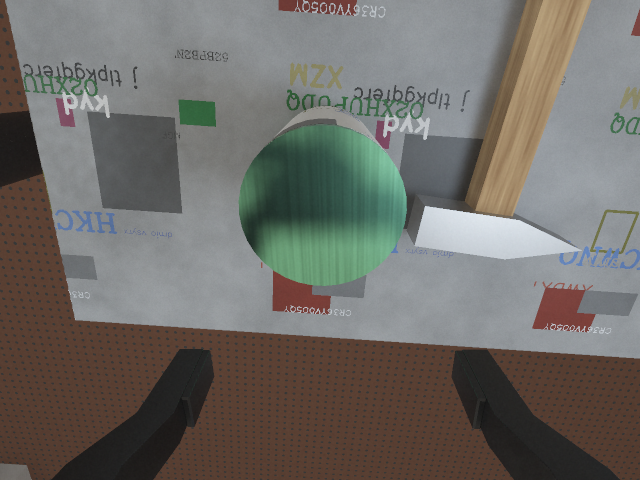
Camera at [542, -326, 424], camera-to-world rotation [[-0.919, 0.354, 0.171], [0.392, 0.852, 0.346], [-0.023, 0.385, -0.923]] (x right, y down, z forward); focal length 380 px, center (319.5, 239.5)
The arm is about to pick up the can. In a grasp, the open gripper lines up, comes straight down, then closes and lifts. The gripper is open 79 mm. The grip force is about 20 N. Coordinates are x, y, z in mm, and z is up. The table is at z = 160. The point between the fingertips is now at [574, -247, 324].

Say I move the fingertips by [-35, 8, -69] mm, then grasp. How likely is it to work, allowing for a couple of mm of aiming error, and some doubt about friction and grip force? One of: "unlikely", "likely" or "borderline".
unlikely

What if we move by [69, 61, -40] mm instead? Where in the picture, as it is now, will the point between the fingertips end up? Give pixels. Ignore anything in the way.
[253, 437]

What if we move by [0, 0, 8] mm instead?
[331, 380]
